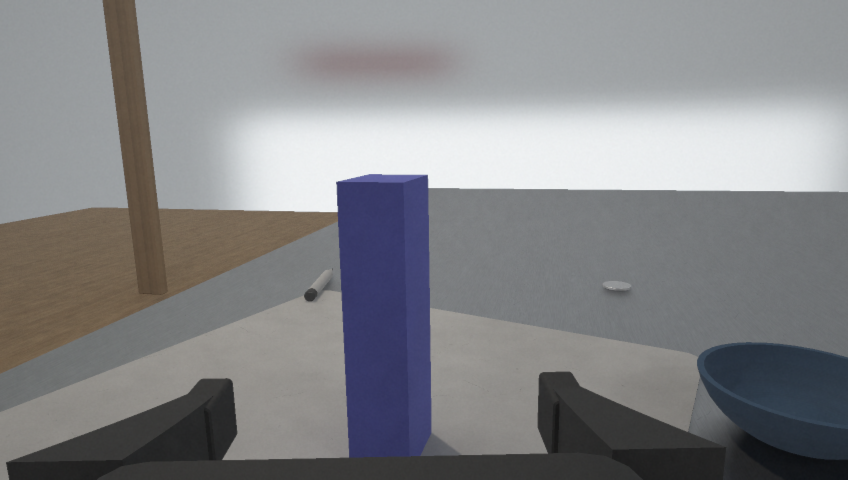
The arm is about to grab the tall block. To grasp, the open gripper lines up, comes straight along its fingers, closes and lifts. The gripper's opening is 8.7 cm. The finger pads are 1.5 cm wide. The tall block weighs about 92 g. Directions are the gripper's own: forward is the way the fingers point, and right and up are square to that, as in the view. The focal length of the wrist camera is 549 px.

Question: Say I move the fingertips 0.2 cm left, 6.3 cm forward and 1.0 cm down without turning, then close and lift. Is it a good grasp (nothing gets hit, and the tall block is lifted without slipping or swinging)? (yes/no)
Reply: yes

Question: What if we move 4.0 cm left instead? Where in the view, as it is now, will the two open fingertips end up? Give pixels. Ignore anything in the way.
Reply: (96, 409) and (400, 403)

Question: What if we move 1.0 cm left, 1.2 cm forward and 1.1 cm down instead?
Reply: (219, 422) and (497, 416)

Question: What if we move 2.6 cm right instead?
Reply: (324, 405) and (625, 399)

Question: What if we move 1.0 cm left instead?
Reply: (201, 407) and (504, 401)
